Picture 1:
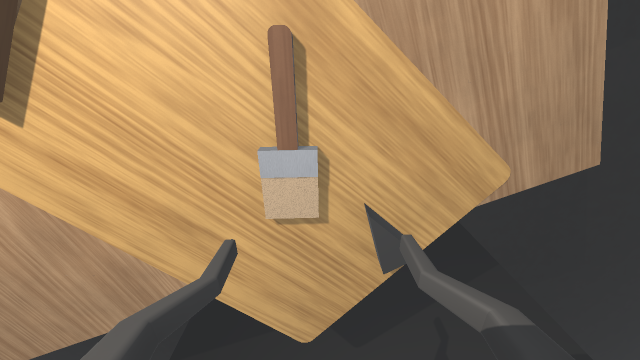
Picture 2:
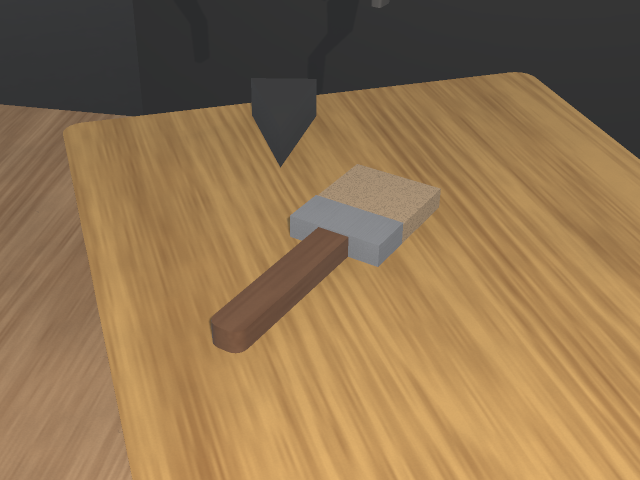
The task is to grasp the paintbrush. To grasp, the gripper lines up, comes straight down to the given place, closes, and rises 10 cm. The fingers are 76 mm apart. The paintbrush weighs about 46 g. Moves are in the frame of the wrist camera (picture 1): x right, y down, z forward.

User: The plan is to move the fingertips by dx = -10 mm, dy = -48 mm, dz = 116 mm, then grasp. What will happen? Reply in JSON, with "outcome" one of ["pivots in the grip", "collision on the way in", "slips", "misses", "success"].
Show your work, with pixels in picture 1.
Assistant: Open fingertips: (268, 161) and (349, 159)
Their height above the table: 5 mm
Way in: a finger hits the paintbrush at (262, 169).
Answer: {"outcome": "collision on the way in"}

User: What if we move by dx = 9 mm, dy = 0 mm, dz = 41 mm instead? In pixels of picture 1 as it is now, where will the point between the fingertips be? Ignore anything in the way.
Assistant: (333, 227)

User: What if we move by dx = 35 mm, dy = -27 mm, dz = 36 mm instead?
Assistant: (376, 185)

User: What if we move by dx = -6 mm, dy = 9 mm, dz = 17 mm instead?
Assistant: (308, 253)

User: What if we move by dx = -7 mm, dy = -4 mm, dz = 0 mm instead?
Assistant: (302, 237)
